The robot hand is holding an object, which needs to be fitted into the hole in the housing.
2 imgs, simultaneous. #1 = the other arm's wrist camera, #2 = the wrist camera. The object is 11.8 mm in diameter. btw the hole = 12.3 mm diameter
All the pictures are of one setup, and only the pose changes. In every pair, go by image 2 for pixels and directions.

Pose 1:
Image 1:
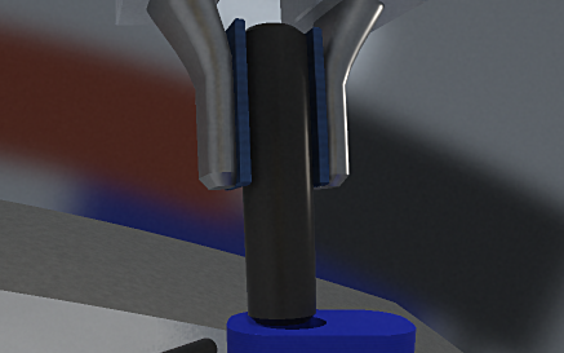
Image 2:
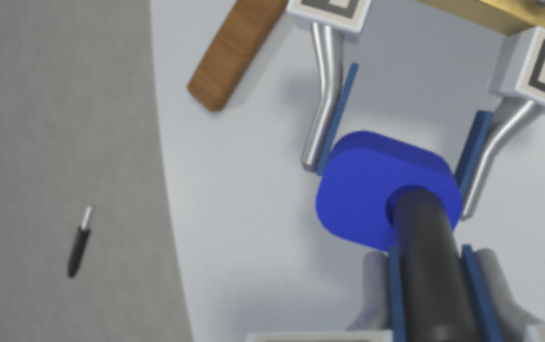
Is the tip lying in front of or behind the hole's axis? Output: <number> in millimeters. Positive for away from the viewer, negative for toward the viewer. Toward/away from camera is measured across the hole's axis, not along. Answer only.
0.4

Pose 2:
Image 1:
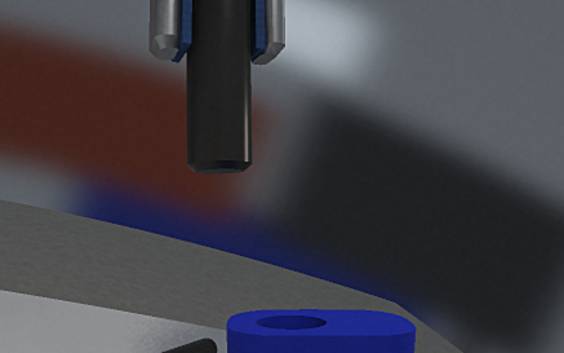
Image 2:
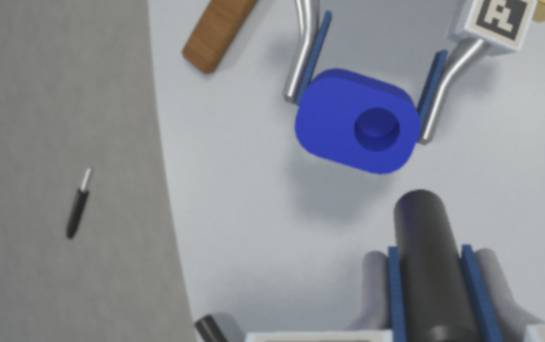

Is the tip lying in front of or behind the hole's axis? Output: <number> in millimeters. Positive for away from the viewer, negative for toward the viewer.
12.6

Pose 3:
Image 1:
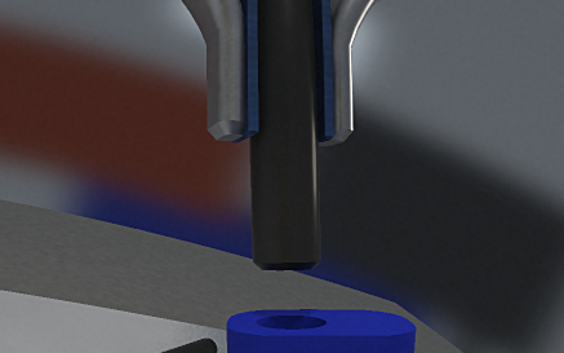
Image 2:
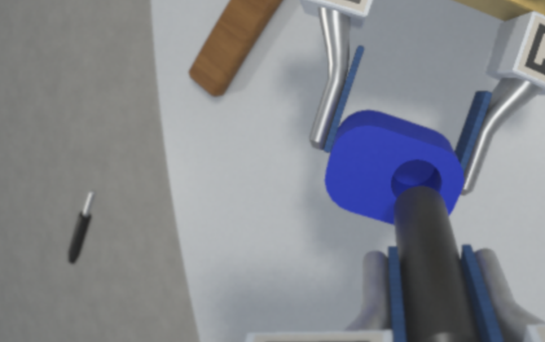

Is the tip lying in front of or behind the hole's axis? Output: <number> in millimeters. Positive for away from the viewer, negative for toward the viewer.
2.1

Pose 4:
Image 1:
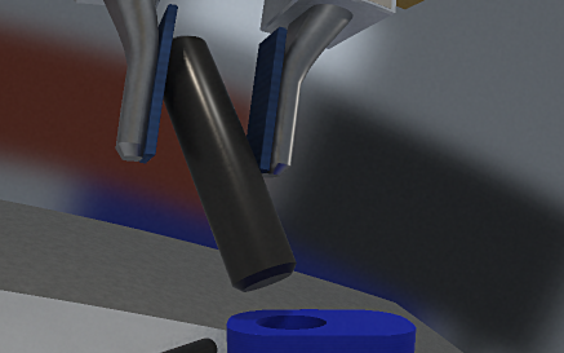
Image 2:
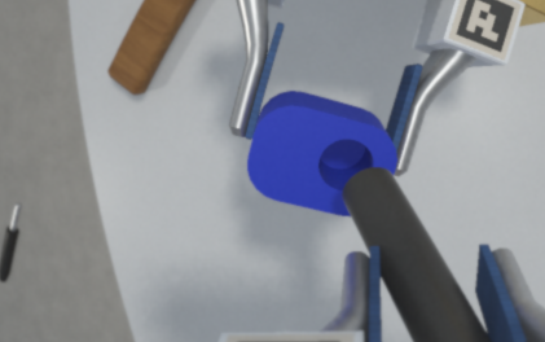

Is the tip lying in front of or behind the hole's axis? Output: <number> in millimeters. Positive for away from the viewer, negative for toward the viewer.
2.9
